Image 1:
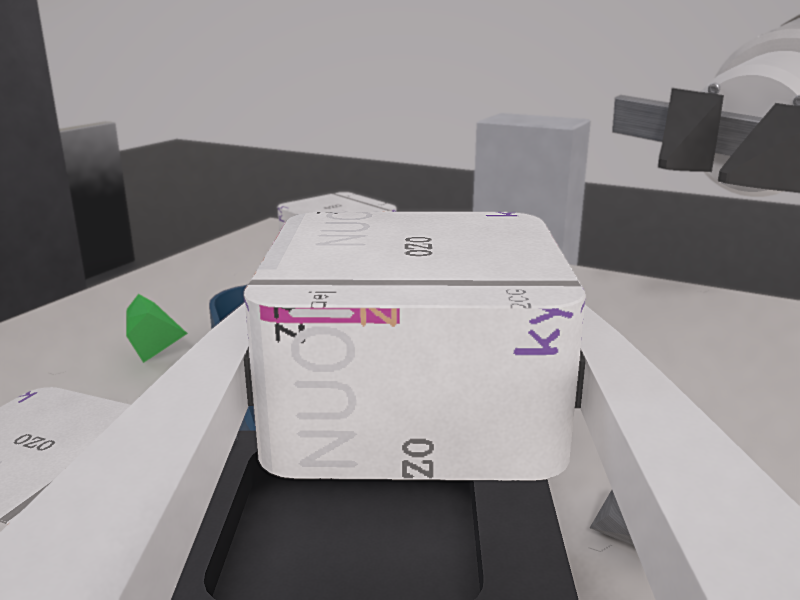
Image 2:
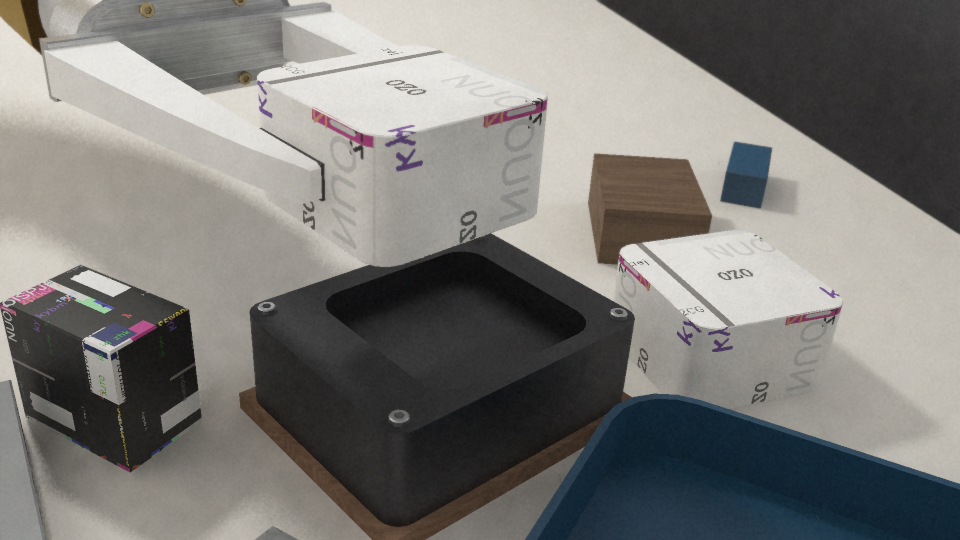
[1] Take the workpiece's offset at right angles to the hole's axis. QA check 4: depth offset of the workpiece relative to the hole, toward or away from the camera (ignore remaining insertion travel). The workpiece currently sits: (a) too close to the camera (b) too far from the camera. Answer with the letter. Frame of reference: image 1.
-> a

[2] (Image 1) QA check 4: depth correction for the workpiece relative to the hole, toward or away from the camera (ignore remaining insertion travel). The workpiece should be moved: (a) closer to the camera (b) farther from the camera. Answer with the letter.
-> b

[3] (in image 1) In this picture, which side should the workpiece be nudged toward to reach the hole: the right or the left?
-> It should be nudged toward the left.
